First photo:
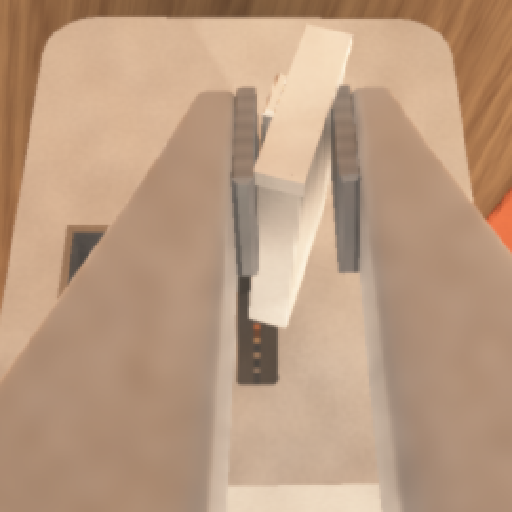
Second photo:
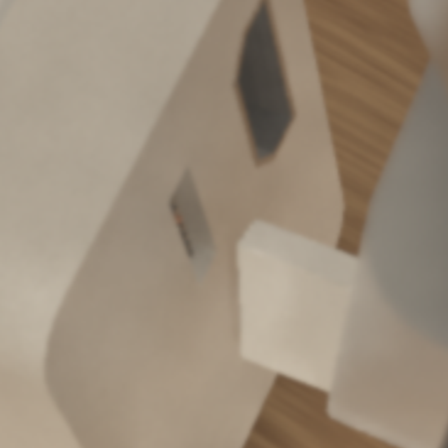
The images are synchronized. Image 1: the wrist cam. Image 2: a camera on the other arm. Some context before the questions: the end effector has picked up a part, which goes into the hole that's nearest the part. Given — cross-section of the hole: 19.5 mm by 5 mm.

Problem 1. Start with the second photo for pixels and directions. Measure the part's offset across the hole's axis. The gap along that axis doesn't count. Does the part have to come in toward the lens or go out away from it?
in
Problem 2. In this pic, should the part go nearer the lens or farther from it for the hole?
Nearer
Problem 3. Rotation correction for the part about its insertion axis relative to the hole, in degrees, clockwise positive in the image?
-16
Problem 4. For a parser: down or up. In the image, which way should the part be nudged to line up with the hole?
up
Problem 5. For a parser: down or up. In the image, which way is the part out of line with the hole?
down
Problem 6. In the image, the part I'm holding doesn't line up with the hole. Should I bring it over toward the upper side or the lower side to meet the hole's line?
upper
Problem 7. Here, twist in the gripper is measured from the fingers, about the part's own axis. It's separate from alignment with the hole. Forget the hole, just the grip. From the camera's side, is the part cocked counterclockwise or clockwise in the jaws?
clockwise
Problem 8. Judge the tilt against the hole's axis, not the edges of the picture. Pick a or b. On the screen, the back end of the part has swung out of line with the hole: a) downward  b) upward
a
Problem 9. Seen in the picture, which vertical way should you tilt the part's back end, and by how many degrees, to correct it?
Up, 2°
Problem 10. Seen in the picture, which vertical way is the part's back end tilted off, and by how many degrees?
Down, 2°
